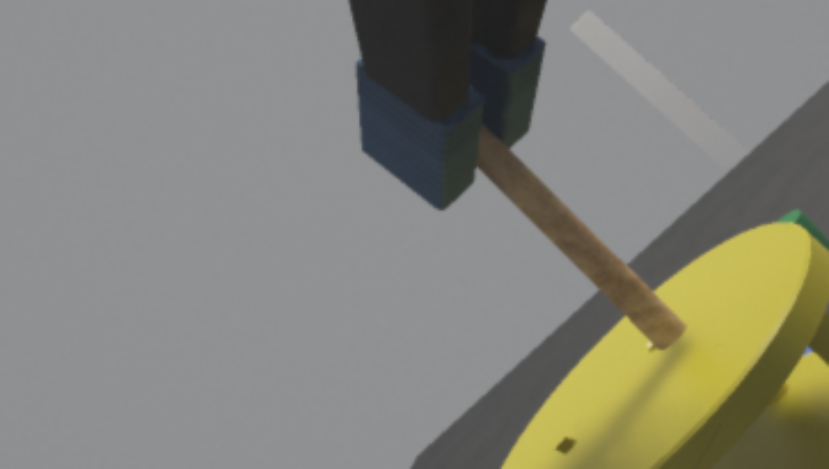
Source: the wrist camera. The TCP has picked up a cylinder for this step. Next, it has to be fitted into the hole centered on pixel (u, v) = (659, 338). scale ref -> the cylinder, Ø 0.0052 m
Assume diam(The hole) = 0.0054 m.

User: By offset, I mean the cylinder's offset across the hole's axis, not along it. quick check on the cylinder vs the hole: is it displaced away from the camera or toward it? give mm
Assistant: toward the camera, 10.9 mm
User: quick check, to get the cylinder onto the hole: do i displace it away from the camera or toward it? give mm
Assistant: away from the camera, 10.9 mm
